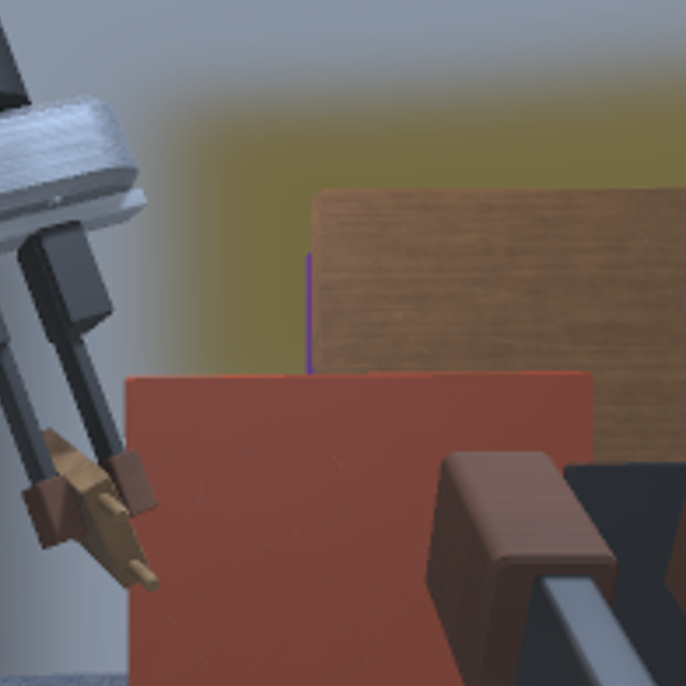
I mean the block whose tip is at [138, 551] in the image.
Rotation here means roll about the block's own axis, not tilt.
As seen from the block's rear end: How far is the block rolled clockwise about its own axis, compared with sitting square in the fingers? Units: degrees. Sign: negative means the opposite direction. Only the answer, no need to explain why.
15

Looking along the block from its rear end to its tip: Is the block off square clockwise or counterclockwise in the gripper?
Clockwise

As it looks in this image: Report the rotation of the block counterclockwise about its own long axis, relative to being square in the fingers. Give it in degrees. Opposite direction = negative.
15

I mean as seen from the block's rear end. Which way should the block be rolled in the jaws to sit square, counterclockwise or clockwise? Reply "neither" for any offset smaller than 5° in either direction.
Counterclockwise
